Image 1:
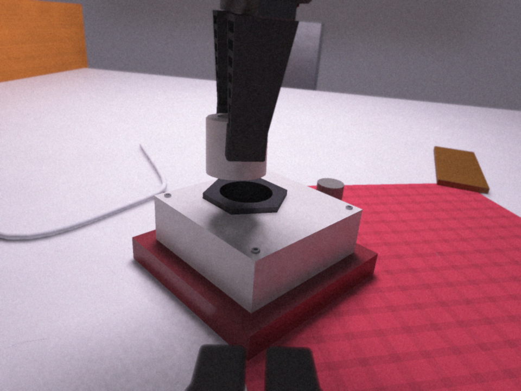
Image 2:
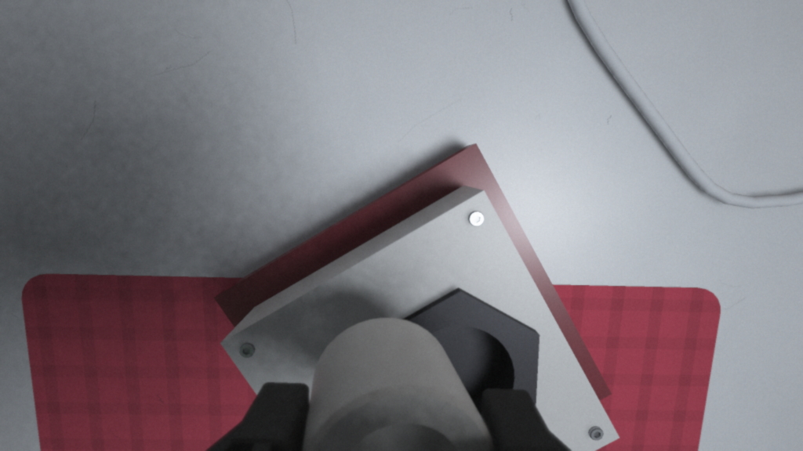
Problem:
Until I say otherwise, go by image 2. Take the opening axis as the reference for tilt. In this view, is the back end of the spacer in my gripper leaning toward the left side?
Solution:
No
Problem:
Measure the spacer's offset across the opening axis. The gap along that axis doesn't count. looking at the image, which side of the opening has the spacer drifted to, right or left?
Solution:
left
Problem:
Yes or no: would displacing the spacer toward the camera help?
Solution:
No
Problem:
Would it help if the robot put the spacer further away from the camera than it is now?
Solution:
Yes
